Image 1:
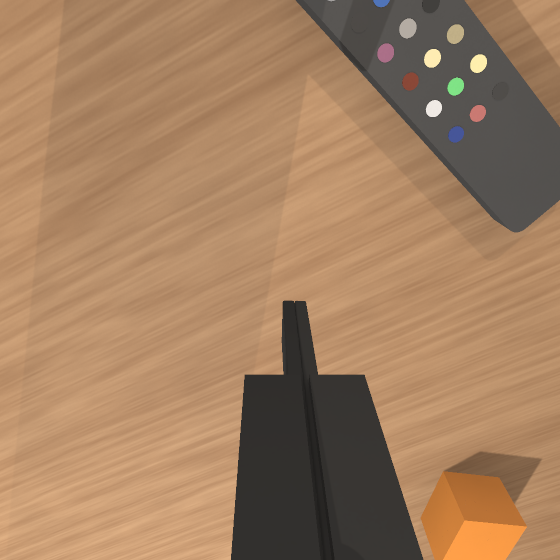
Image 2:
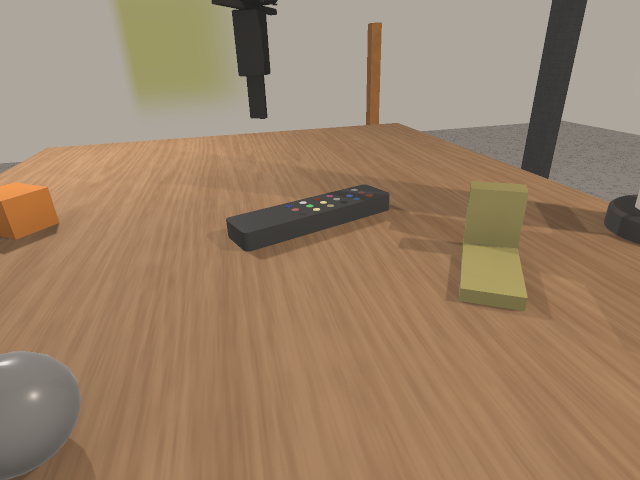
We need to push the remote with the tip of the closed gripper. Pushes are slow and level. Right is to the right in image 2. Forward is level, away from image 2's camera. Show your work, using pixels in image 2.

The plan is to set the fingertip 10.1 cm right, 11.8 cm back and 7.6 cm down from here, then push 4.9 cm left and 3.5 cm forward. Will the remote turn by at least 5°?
Center of mass: (313, 213)
Path: (361, 222) to (308, 209)
The line of the push goes through the center of mass.
That leaves almost no lever to turn it.
Answer: No
